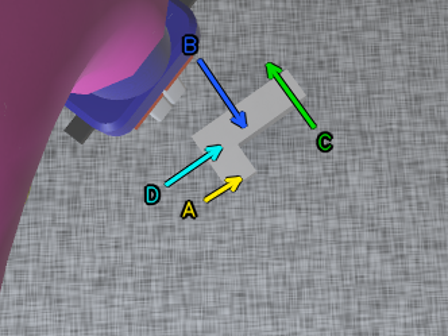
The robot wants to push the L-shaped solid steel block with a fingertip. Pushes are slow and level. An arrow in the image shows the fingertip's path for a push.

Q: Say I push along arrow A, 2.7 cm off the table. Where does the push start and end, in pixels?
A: From [206, 199] to [239, 179]

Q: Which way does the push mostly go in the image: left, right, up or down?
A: right

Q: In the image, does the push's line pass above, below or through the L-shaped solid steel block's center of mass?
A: Below it

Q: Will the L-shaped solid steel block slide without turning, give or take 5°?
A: No.
